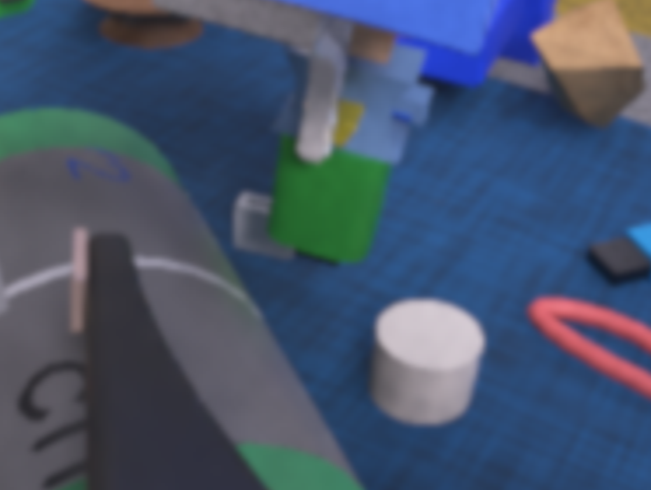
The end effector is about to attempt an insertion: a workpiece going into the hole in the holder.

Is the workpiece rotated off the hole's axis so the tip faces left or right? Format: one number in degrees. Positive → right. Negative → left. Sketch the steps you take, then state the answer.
Tip at (316, 258)
50 mm back along its center line: (356, 49)
If it were straight, that would be at (334, 37)
The difference has a component of 21.2 px right
At about 5.41 px/mm, that's 21.2 / 5.41 = 3.9 mm
Its top leans asin(3.9 / 50) = 4° that way, so its tip points left
=> -4
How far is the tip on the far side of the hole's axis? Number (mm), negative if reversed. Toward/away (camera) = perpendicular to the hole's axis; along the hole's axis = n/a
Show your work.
Tip at (316, 258), hole at (268, 205)
Gap along the axis ≈ 3.2 mm
Pushed straight in, it lands at (314, 271)
Its miss has a component of 62.0 px closer to the camera
Scale that way ≈ 2.54 px/mm
Offset = 62.0 / 2.54 = 24.4 mm
=> -24.4
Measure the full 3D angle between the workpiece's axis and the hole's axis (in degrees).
7 degrees
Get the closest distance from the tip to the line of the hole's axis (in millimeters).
26.9 mm
